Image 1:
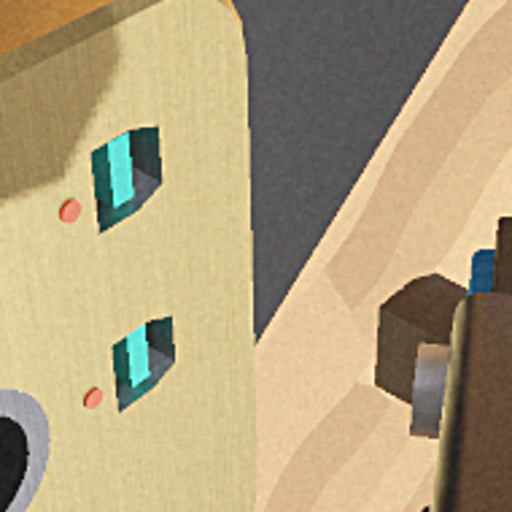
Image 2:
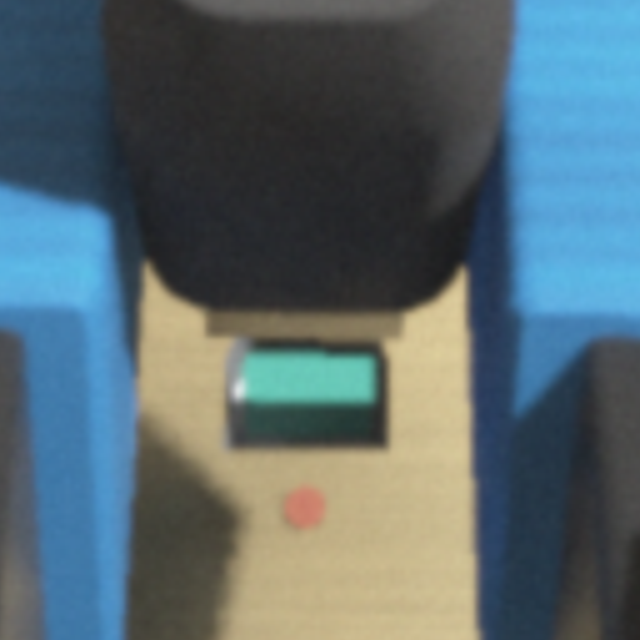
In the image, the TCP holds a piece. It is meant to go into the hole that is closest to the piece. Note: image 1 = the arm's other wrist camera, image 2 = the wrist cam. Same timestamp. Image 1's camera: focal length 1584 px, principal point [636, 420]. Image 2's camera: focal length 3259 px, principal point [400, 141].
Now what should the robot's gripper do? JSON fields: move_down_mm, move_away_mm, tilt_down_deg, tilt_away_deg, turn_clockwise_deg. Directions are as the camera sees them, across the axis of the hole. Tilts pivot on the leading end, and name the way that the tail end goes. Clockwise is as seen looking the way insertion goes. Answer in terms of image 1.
{"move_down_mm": 0.0, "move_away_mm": 0.0, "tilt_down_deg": 0, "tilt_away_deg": -1, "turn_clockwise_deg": 0}
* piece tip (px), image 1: [403, 321]
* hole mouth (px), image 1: [128, 174]
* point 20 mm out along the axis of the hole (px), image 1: [319, 277]
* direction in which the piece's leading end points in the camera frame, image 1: [-0.85, -0.45, 0.28]
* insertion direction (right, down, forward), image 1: [-0.85, -0.45, 0.29]
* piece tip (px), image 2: [305, 252]
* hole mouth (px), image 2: [307, 375]
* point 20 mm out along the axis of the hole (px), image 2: [306, 293]
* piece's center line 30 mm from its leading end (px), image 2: [308, 46]
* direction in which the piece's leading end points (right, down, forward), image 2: [-0.03, 0.25, 0.97]
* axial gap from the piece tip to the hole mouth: 28 mm
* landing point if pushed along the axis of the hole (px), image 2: [307, 374]
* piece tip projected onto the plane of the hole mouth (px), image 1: [128, 174]
